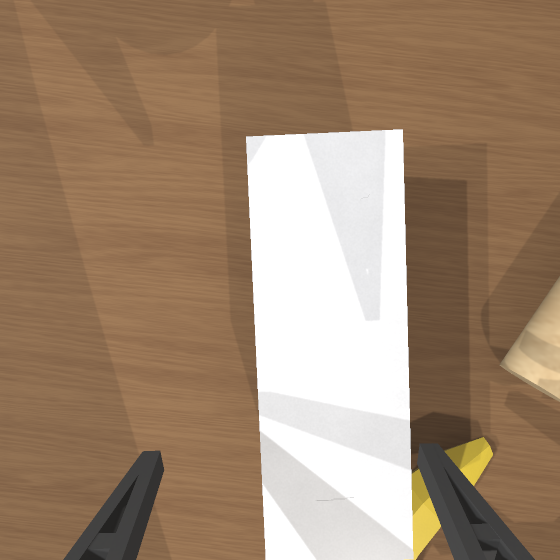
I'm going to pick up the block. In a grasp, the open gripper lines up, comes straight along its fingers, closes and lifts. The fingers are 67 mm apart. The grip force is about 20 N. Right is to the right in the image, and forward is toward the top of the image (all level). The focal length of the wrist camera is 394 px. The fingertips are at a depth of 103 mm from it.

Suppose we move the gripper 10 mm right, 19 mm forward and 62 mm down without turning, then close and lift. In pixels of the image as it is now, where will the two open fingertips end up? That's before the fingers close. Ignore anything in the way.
(231, 340) and (391, 335)

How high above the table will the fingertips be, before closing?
34 mm

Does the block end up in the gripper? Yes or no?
Yes

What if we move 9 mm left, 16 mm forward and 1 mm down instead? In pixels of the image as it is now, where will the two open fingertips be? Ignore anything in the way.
(129, 397) and (383, 390)

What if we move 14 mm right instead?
(214, 460) and (471, 453)

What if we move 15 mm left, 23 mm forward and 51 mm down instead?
(162, 336) and (334, 331)

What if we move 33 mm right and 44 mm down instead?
(286, 400) and (466, 395)

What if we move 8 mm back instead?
(161, 489) and (416, 482)

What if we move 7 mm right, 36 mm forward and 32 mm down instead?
(209, 308) and (408, 302)

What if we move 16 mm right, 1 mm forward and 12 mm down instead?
(229, 435) and (458, 428)
